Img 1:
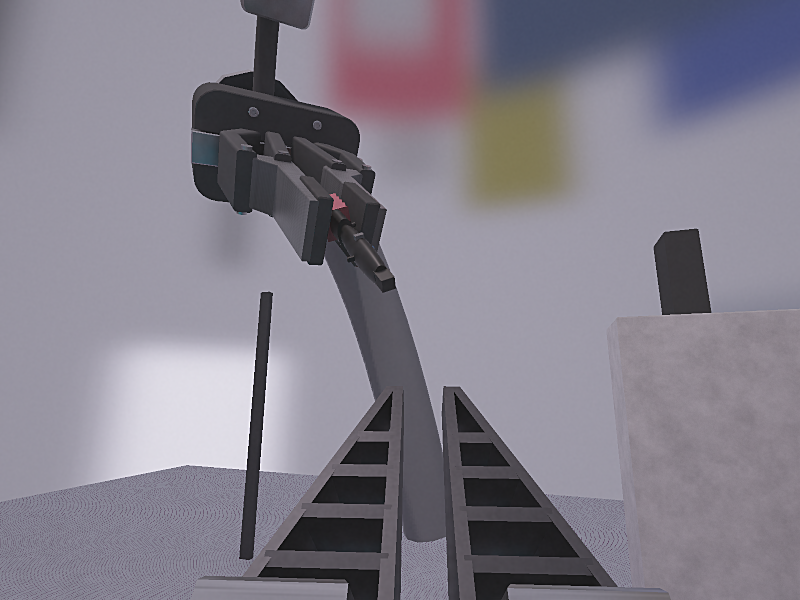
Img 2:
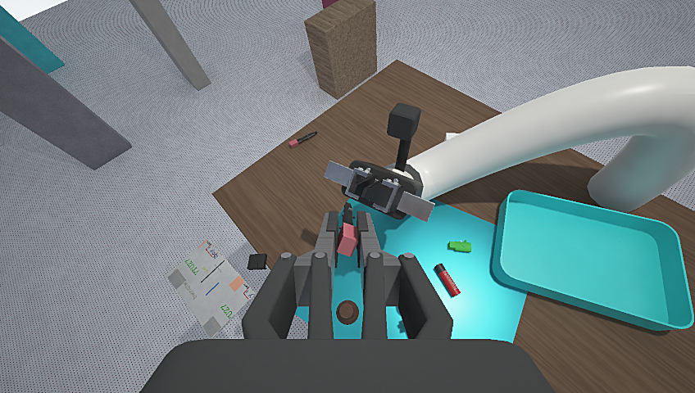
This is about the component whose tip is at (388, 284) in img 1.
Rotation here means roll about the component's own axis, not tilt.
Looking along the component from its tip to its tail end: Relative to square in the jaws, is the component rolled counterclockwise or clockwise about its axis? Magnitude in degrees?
Counterclockwise, 21 degrees
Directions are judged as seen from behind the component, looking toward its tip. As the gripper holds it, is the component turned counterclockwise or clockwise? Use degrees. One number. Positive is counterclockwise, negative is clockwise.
-21
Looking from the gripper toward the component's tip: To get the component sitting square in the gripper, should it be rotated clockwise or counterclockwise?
Counterclockwise
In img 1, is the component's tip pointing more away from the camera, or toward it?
Toward
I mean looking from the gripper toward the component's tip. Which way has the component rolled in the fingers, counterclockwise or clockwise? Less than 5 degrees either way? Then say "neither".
Clockwise
